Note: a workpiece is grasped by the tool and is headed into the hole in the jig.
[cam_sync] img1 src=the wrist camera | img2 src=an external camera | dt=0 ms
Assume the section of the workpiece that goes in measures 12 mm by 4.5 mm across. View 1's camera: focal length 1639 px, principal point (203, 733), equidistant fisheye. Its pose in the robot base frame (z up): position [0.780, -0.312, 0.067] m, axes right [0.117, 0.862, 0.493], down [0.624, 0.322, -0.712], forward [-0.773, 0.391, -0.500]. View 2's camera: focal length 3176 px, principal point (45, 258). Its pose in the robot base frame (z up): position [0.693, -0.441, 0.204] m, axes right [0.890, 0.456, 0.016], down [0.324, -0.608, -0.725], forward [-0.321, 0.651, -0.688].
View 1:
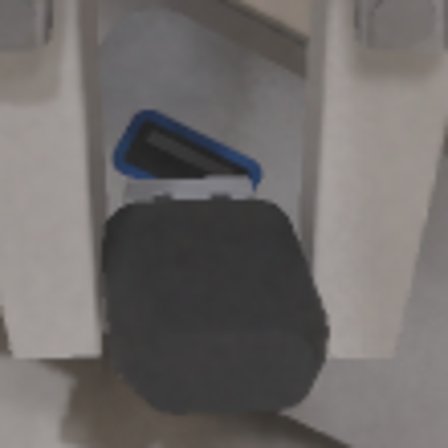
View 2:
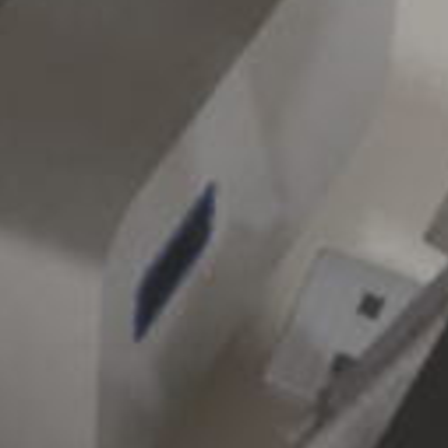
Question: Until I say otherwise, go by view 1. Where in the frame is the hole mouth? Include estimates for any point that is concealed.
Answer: (187, 165)
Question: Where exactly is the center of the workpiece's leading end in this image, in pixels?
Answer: (186, 199)
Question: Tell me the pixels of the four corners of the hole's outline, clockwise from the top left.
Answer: (145, 117), (253, 171), (228, 212), (120, 160)
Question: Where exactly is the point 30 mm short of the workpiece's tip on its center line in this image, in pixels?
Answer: (215, 321)
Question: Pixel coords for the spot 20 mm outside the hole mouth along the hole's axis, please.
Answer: (211, 235)
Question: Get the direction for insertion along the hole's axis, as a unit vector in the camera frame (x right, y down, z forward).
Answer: [-0.12, -0.62, 0.77]
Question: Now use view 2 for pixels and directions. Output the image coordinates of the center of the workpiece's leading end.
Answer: (296, 319)
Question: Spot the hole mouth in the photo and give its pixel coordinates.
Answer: (175, 261)
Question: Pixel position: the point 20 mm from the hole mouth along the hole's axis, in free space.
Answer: (404, 342)
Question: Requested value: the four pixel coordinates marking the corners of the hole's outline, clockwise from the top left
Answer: (210, 191), (206, 237), (139, 332), (142, 285)
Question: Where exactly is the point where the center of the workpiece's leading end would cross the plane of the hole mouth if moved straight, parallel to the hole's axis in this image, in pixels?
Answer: (168, 273)
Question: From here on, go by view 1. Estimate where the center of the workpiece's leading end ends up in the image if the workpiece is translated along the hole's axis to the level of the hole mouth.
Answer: (174, 162)
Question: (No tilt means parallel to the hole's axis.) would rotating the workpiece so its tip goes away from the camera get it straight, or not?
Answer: no
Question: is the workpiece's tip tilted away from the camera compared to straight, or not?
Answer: yes
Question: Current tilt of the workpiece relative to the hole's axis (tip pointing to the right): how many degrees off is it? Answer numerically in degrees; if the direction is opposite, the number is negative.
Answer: 1.5
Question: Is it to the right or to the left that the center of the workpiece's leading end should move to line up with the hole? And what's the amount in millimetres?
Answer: Right, 1.1 mm
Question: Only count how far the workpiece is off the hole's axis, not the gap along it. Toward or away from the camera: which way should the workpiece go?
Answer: Away from the camera
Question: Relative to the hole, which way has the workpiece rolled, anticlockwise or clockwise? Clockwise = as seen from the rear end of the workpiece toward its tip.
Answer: Anticlockwise
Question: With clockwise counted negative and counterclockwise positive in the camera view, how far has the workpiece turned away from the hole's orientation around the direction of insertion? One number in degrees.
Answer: +29.5°
